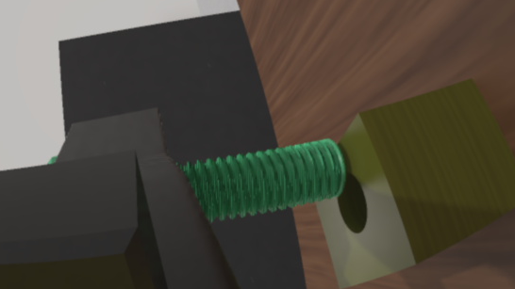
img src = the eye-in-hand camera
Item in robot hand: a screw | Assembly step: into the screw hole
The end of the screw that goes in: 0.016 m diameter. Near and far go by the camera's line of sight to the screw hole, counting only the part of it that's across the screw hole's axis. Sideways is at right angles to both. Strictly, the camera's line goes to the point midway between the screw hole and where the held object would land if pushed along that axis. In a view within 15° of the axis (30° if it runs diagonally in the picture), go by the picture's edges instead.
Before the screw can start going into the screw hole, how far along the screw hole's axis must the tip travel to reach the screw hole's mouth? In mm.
1.9 mm

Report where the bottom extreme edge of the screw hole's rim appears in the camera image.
(357, 233)

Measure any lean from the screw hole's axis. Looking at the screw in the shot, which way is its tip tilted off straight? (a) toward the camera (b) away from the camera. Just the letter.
b

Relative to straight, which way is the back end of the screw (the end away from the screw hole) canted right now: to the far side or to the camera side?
Camera side

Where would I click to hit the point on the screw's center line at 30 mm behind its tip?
(220, 188)

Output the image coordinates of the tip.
(332, 167)

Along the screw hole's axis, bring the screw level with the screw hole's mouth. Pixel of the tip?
(338, 166)

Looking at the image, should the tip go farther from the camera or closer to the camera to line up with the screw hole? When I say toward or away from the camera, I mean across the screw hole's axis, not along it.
closer

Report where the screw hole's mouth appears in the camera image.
(351, 202)

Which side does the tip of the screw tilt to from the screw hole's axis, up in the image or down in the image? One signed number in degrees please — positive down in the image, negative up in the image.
3

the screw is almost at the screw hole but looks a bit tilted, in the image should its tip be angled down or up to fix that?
its tip should be angled up.
